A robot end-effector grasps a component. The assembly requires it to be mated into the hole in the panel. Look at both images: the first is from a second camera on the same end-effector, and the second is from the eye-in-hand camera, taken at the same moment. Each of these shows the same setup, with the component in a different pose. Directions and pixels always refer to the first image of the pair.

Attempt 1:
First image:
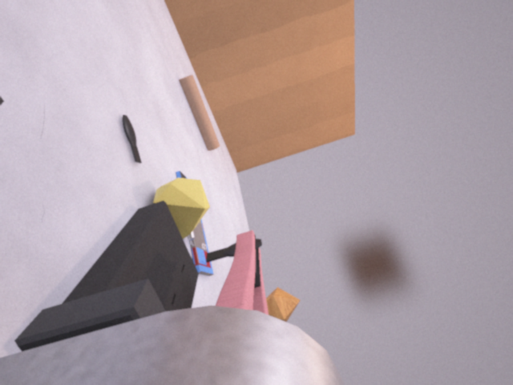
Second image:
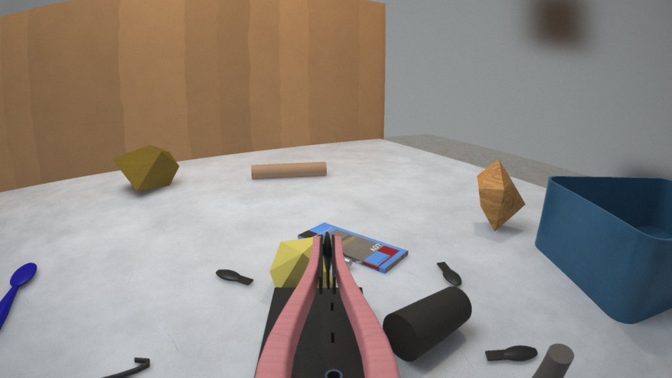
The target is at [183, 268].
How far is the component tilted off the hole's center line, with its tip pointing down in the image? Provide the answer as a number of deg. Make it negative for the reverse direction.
-1.3
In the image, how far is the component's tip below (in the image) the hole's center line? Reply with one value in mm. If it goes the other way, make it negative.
-1.8
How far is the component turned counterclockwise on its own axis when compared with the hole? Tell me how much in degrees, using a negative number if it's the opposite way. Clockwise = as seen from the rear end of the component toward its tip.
6.1
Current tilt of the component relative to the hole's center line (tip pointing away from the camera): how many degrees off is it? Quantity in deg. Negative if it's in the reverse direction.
1.9

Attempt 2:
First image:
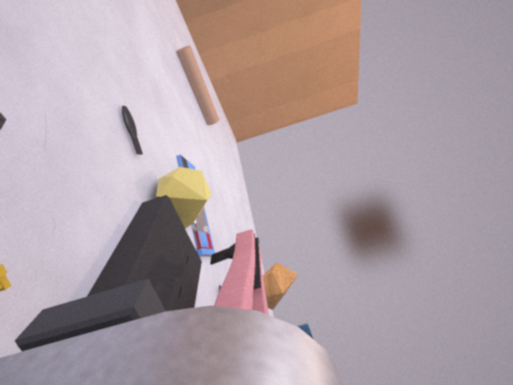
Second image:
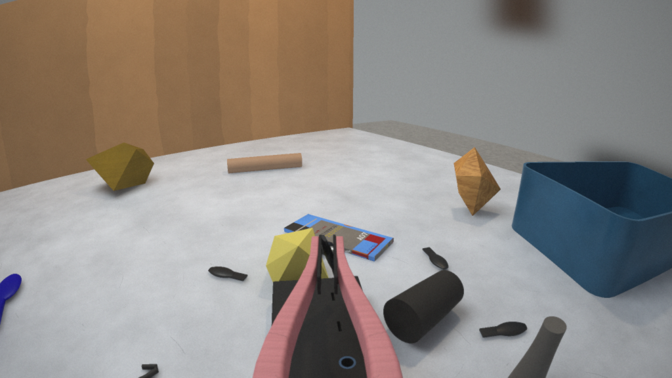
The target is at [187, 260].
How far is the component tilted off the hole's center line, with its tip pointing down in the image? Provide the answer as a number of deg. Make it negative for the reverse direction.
4.3
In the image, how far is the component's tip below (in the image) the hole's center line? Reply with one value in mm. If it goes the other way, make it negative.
3.3
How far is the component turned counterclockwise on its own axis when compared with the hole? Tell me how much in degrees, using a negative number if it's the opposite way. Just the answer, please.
9.4
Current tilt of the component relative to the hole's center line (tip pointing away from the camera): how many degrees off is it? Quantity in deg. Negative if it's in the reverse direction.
16.6

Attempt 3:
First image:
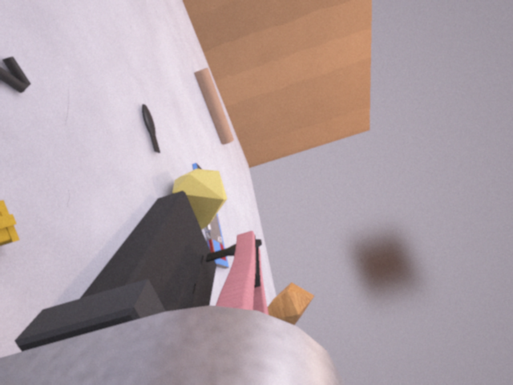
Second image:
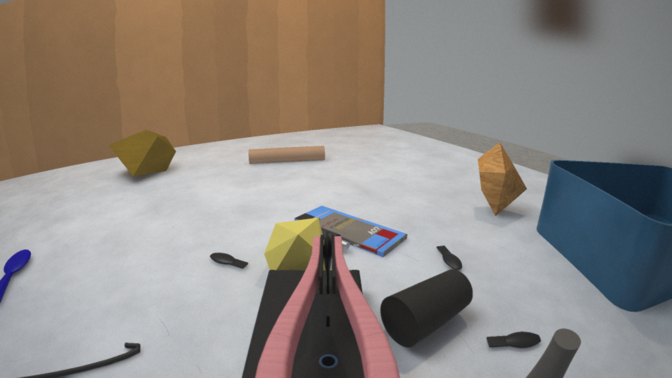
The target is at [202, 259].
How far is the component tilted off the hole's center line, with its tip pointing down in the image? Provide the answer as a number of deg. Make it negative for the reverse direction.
0.0
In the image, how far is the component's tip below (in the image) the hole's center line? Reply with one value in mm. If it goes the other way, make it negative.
0.0
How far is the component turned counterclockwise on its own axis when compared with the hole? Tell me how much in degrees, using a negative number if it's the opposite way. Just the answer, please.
0.0
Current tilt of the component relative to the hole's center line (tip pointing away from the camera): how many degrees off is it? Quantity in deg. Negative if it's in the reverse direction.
0.0

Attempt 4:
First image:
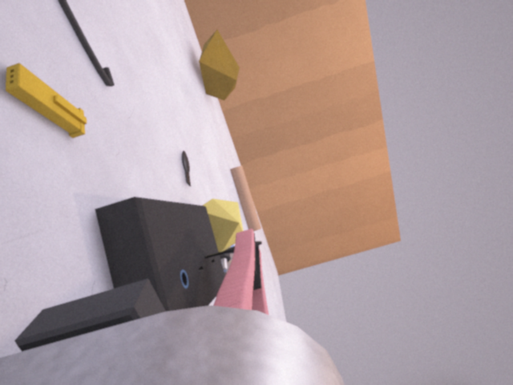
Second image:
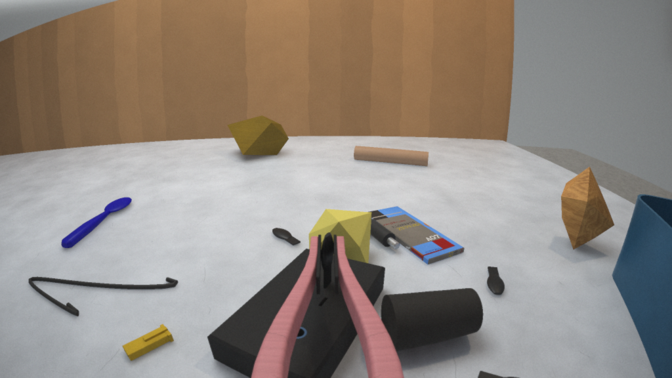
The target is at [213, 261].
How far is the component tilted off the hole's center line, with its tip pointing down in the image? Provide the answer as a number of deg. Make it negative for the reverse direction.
-1.7
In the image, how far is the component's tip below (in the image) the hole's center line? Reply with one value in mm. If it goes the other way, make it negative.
-3.4
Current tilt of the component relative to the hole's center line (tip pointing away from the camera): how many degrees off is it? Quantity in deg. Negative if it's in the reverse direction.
2.4

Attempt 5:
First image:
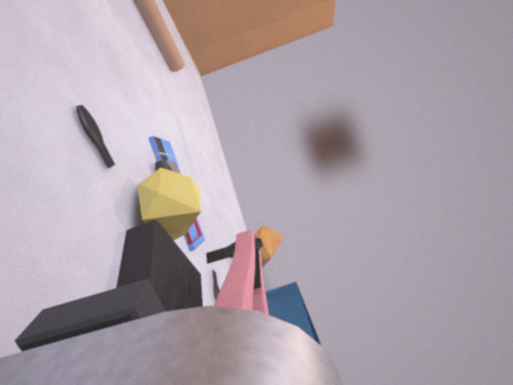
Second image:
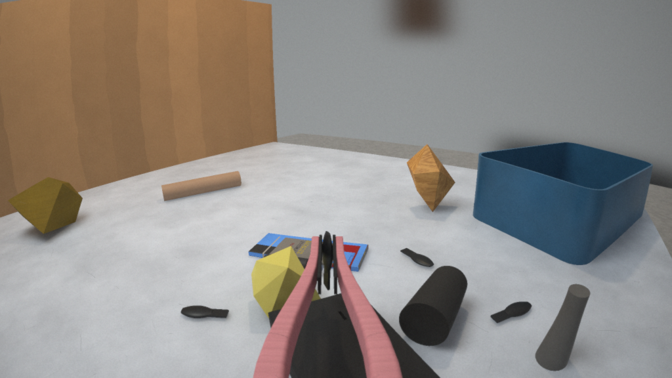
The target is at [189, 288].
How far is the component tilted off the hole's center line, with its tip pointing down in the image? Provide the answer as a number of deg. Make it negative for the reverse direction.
-2.3
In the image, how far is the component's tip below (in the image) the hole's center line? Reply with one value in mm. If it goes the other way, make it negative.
-11.9
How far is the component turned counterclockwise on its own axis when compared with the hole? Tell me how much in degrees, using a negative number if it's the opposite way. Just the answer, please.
-4.2
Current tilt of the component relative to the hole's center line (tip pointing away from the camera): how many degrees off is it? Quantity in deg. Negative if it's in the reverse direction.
-2.8
